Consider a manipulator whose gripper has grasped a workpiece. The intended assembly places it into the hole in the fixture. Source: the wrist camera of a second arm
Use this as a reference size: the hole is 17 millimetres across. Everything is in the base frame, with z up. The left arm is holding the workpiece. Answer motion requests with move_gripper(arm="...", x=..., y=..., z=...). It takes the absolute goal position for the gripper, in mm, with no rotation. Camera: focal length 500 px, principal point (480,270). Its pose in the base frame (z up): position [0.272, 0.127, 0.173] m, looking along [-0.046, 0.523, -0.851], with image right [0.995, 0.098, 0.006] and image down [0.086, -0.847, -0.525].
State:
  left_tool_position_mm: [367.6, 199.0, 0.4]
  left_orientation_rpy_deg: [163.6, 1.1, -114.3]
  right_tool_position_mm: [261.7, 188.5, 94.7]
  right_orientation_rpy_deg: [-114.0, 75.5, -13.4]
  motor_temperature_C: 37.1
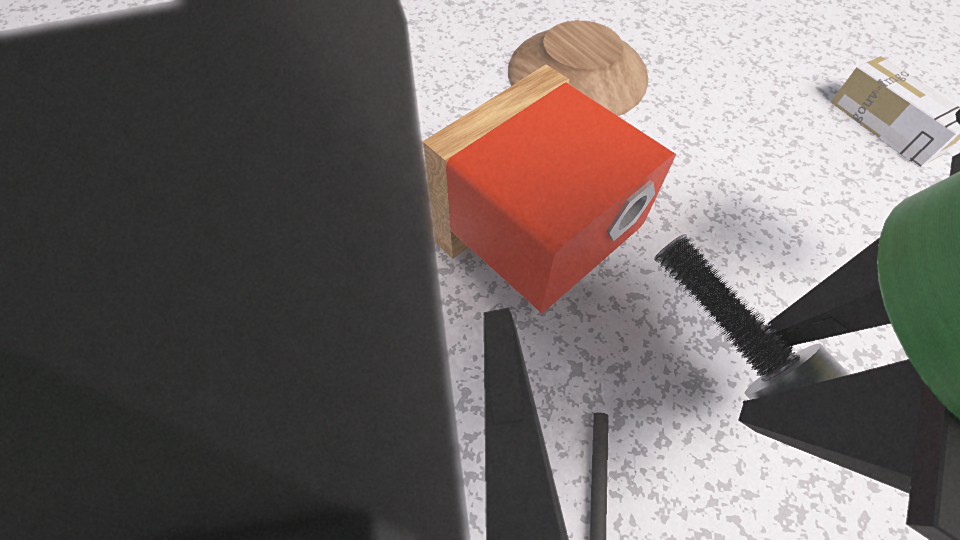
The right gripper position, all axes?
[261.7, 188.5, 94.7]
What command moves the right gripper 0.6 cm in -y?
move_gripper(arm="right", x=261.7, y=182.5, z=94.7)
